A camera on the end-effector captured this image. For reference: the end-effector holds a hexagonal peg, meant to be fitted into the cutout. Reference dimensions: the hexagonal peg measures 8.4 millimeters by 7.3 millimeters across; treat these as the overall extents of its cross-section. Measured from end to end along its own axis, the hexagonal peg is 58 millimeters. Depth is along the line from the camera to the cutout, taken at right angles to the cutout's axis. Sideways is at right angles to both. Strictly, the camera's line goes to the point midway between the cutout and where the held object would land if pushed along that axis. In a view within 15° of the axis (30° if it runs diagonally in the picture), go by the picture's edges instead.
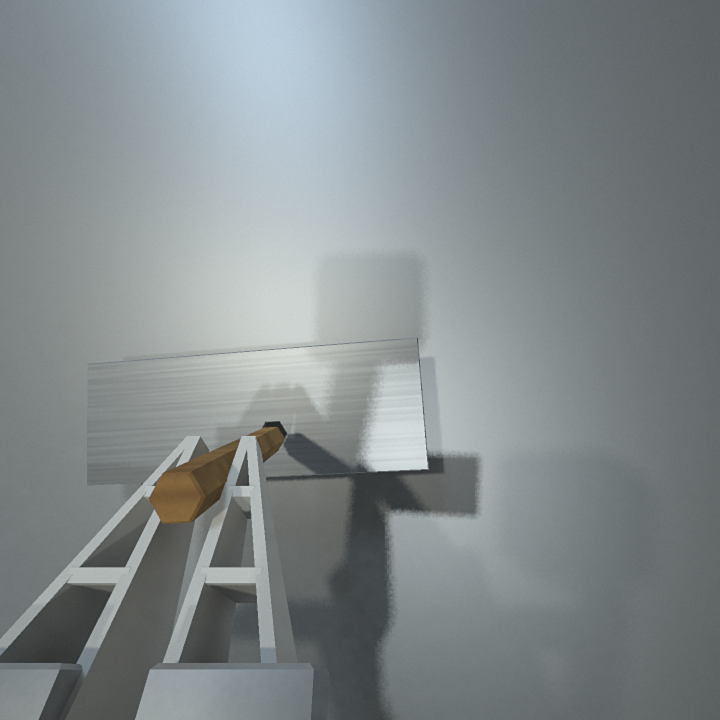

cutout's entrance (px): (273, 434)
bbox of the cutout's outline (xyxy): [260, 421, 286, 447]
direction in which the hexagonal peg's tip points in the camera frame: [0.00, 0.08, 1.00]
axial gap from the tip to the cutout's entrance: 11.6 mm
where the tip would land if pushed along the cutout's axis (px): (282, 434)
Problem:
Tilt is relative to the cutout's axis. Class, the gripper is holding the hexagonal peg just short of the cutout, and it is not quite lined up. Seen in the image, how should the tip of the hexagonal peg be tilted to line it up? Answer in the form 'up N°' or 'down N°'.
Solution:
down 3°
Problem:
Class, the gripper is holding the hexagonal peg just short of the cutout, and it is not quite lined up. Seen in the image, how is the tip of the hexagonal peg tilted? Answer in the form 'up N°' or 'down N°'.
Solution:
up 3°
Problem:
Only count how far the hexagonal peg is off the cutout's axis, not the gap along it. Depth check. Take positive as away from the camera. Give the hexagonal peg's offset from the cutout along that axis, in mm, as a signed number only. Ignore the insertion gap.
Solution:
-3.3
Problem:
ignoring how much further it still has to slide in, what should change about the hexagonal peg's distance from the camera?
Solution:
make it farther
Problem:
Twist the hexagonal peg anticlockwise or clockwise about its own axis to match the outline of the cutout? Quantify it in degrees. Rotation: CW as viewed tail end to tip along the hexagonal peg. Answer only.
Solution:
anticlockwise, 1 degree
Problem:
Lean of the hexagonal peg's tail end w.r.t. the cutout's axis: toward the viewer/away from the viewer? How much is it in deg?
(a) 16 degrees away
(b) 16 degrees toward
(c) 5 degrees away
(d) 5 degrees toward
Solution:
d
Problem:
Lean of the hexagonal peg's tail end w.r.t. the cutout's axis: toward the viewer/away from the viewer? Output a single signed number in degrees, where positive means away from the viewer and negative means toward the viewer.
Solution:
-5
